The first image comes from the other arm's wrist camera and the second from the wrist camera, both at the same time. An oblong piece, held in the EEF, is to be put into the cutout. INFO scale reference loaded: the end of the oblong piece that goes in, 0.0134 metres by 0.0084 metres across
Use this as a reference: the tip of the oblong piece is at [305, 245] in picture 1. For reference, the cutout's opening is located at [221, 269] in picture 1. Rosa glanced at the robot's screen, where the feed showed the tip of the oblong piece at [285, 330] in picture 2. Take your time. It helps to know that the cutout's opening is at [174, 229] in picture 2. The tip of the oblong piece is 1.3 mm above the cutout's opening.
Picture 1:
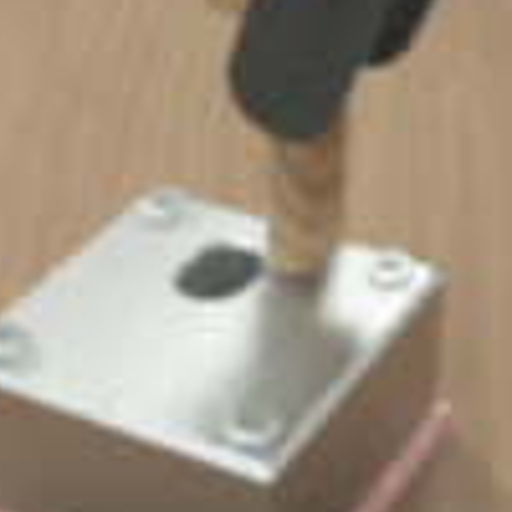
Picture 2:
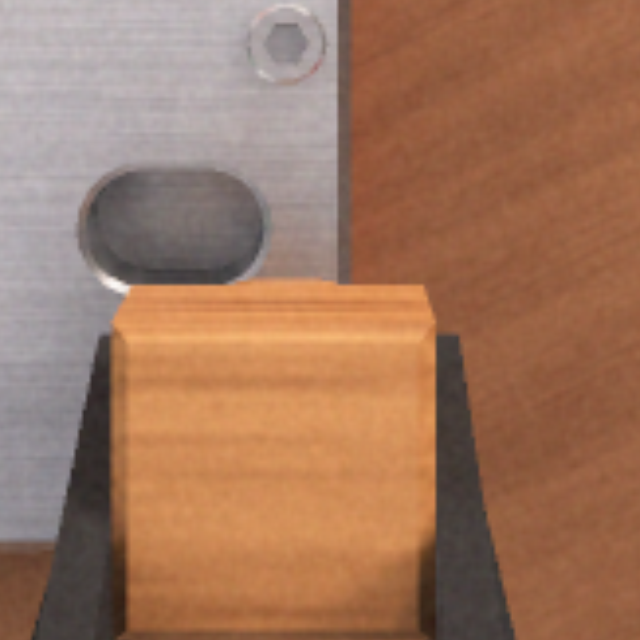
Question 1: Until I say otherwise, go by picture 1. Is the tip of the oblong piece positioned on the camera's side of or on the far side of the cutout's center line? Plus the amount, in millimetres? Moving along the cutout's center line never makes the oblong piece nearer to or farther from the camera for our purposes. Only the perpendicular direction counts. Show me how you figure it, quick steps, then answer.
Tip at [305, 245], cutout at [221, 269]
Gap along the axis ≈ 1.3 mm
Pushed straight in, it lands at [305, 253]
Its miss has a component of 14.4 px away from the camera
Scale that way ≈ 4.05 px/mm
Offset = 14.4 / 4.05 = 3.6 mm
=> 3.6 mm to the far side
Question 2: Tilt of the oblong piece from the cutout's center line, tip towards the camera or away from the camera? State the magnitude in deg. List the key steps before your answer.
If it were straight, the oblong piece would be seen about 57° from end-on
It's seen about 54° from end-on
Its tail end leans 57 - 54 = 3° towards the camera, so its tip points away from the camera
=> 3 degrees away
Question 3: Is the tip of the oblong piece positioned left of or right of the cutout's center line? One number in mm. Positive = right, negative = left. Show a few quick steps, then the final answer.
Tip at [305, 245], cutout at [221, 269]
Gap along the axis ≈ 1.3 mm
Pushed straight in, it lands at [305, 253]
Its miss has a component of 85.2 px right
Scale that way ≈ 7.27 px/mm
Offset = 85.2 / 7.27 = 11.7 mm
=> +11.7
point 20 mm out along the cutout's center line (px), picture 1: [215, 142]
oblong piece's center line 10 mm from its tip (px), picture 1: [306, 185]
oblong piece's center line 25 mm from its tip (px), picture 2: [280, 387]
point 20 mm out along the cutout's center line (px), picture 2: [167, 250]
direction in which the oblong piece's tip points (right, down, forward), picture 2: [0.00, -0.03, 1.00]
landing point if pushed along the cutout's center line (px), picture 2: [284, 328]
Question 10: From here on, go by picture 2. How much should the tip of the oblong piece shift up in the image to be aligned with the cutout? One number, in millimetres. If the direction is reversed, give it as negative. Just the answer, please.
+8.2
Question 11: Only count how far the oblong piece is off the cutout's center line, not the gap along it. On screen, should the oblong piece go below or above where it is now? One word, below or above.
above
